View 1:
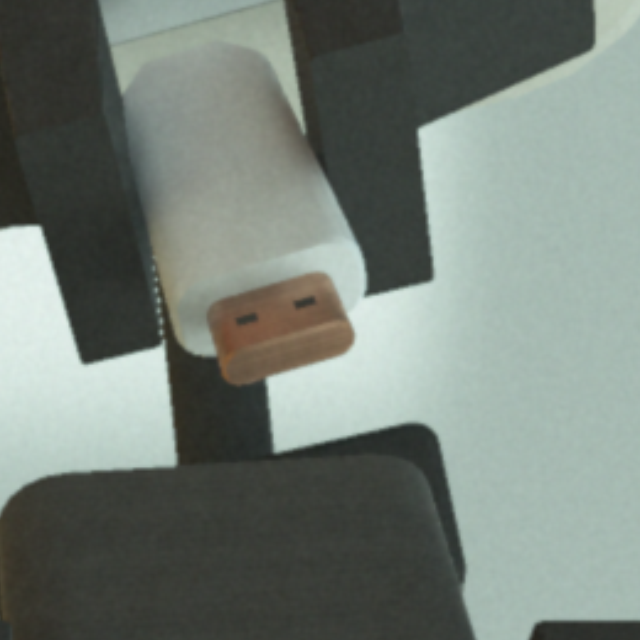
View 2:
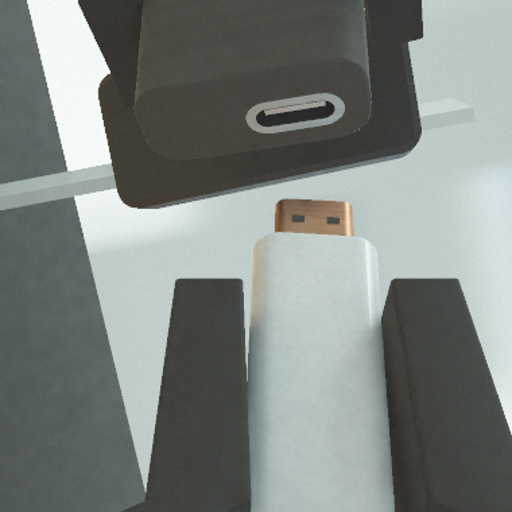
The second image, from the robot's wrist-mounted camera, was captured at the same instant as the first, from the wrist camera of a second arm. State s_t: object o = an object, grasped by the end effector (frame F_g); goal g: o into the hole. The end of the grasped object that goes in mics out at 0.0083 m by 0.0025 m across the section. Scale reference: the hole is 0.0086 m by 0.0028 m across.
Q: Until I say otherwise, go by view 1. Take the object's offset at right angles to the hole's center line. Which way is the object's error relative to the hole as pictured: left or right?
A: Right
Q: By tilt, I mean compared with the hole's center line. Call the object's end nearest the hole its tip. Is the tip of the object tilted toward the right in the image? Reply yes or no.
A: yes
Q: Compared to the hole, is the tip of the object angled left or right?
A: Right.
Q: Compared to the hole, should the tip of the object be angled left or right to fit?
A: Left.
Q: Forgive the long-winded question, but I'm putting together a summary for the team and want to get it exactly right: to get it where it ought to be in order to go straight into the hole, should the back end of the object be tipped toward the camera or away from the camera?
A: Toward
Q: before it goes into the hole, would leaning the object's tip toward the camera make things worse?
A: yes
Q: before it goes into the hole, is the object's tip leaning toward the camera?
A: yes
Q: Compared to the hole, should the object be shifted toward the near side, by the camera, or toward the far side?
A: Toward the far side, 3.9 mm.
